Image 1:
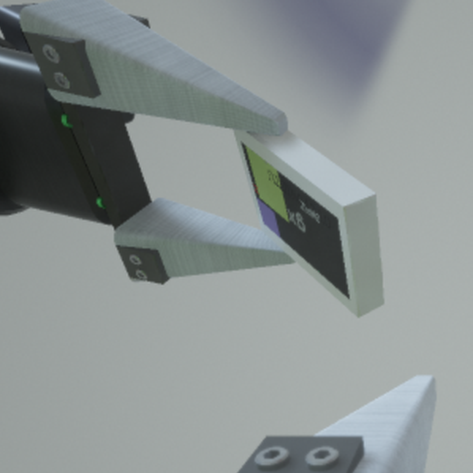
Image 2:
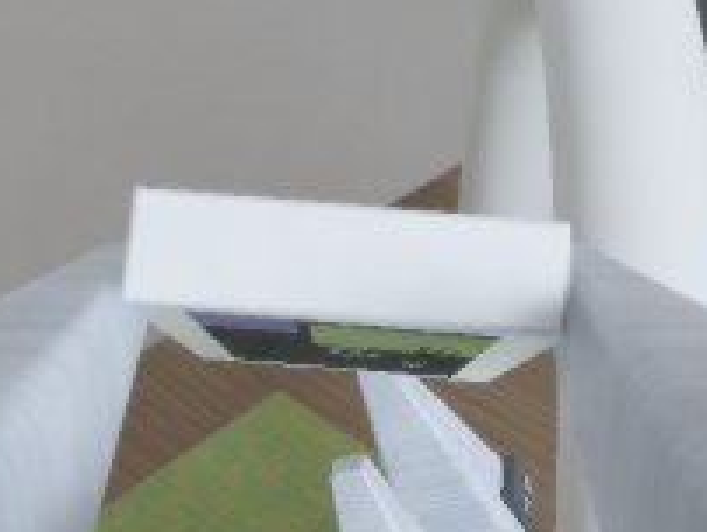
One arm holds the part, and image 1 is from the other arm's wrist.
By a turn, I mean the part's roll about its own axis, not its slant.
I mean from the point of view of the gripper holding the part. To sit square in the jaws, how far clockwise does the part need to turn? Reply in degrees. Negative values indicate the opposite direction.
-4.9
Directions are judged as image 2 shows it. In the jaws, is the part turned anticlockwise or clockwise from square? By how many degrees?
Clockwise, 4.9 degrees
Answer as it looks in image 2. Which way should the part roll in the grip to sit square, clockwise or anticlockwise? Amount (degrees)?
Anticlockwise, 4.9 degrees
